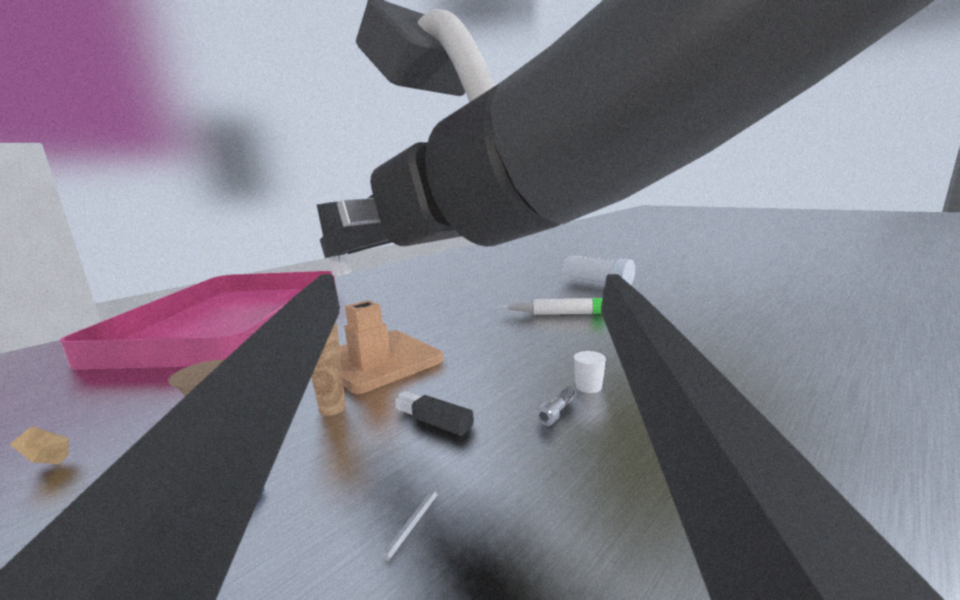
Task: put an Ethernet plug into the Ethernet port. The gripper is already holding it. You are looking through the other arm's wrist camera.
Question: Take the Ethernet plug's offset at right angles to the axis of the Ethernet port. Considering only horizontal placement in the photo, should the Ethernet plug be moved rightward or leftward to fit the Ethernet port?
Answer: It should be moved rightward.

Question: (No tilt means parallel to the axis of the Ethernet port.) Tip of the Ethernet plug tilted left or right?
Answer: Right

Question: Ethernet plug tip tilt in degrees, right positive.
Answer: 3

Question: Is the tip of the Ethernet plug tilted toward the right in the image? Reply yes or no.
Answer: yes

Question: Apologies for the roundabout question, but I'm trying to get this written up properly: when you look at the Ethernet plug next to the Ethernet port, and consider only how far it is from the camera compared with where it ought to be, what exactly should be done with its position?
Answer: Move it closer to the camera
